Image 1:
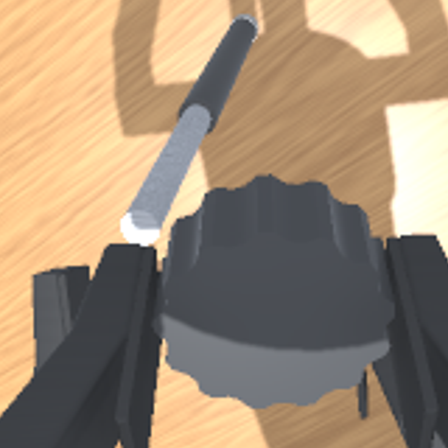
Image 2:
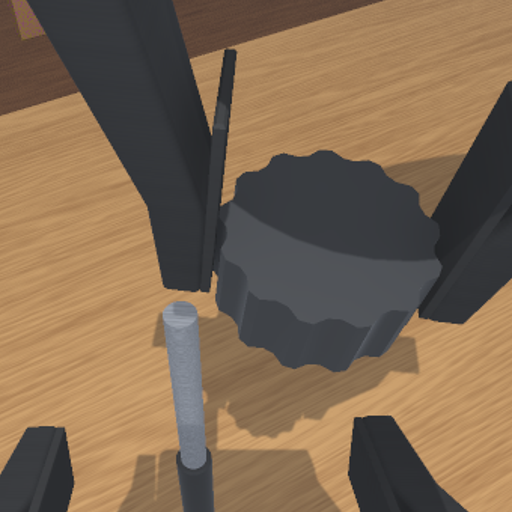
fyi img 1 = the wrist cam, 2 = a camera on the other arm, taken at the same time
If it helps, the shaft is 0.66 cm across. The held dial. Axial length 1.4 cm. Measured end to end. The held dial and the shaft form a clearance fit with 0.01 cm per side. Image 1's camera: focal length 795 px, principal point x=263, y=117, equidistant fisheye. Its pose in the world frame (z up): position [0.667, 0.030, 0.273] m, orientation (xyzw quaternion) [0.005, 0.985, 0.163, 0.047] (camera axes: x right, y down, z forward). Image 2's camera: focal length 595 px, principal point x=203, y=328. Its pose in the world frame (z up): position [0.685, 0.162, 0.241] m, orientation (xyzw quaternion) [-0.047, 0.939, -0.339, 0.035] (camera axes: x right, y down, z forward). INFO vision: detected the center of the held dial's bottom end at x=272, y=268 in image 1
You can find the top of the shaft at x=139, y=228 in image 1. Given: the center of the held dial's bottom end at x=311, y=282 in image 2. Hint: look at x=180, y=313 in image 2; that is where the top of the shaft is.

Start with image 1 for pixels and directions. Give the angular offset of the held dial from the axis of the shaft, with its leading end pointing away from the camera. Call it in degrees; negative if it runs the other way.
-7
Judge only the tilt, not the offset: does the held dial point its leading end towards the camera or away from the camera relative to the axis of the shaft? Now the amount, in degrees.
Towards, 7 degrees
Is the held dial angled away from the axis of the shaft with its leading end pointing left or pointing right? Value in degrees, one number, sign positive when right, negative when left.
-8
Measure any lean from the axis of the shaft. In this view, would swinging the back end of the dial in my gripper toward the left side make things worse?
No
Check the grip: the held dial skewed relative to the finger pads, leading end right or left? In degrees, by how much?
0 degrees
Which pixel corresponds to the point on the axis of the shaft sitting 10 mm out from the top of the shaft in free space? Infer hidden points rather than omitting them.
x=125, y=256
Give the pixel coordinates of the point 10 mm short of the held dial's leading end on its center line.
x=274, y=311
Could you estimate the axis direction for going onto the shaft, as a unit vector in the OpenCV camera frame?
[0.09, -0.32, 0.94]
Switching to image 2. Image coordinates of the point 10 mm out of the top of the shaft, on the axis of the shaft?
x=176, y=276
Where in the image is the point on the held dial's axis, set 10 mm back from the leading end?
x=324, y=246
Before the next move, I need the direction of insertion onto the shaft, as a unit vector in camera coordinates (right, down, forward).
[0.03, 0.64, 0.77]
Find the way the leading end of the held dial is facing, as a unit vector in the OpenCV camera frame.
[-0.05, 0.50, 0.86]
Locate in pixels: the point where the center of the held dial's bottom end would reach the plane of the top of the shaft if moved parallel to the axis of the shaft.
x=305, y=324
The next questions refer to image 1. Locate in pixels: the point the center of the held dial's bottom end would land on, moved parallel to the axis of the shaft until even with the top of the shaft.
x=278, y=235
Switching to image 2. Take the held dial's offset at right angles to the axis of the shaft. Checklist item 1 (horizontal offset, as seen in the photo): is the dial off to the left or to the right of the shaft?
Right
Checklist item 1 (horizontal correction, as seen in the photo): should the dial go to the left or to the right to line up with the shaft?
Left
